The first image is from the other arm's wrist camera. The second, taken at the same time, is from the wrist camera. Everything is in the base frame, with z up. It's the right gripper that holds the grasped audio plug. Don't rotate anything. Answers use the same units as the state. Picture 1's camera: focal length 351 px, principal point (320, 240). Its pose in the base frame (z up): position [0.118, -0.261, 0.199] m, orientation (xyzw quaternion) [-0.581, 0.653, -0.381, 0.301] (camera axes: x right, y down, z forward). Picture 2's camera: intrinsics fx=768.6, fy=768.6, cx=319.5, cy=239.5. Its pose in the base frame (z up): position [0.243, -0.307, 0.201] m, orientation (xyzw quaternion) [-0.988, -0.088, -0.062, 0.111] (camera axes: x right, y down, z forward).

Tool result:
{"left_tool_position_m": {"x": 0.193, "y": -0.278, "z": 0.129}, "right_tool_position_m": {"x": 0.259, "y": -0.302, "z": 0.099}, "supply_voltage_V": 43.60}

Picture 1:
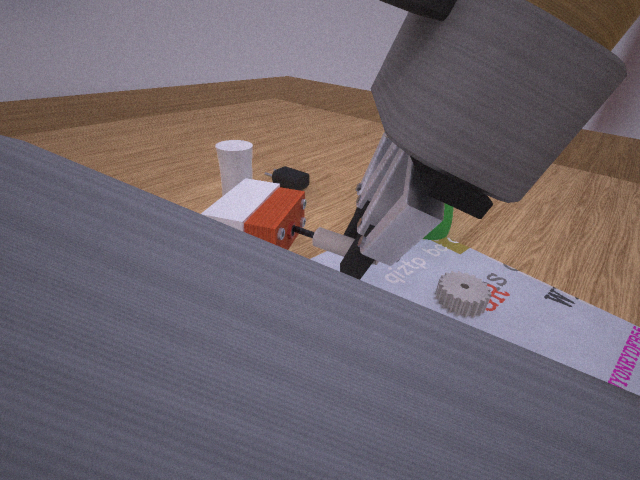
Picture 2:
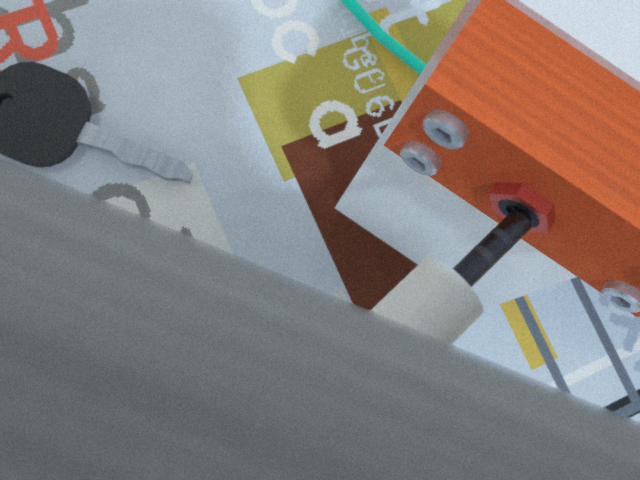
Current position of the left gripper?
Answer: {"x": 0.193, "y": -0.278, "z": 0.129}

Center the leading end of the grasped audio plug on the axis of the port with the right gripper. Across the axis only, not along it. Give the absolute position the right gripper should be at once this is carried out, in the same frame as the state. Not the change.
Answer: {"x": 0.258, "y": -0.302, "z": 0.098}

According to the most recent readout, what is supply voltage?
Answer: 43.60 V

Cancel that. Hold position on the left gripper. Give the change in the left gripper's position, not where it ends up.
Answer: {"x": 0.000, "y": 0.000, "z": 0.000}
